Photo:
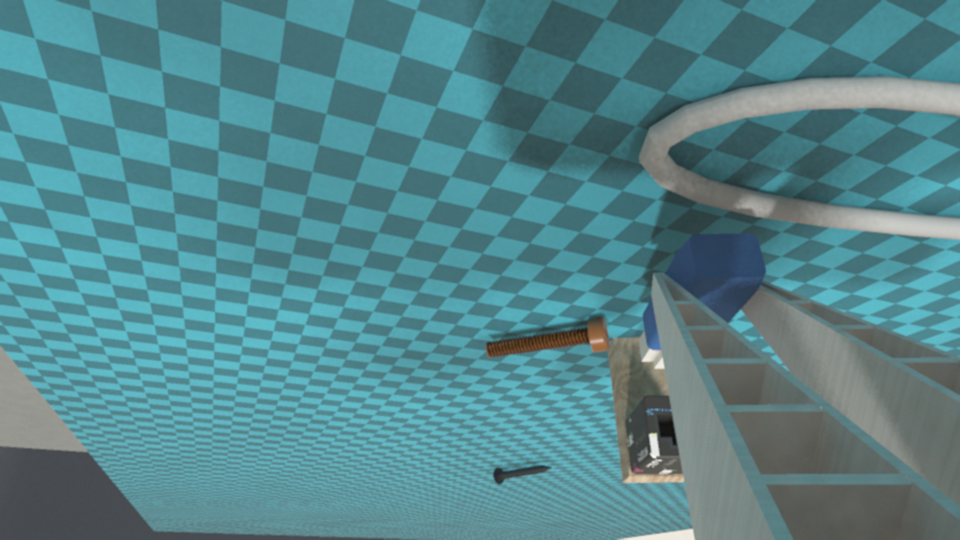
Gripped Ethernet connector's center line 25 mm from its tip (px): x=685, y=315
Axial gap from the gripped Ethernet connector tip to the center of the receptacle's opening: 9.9 mm
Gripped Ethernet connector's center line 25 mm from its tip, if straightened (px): x=685, y=315
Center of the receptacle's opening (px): x=678, y=425
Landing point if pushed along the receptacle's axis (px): x=651, y=362
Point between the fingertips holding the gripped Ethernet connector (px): x=696, y=283
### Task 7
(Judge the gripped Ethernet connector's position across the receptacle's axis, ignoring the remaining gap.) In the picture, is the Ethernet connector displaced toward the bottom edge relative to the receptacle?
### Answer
No
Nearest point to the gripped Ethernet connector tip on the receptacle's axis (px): x=689, y=416
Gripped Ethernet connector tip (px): x=659, y=350
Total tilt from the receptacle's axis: 0 deg
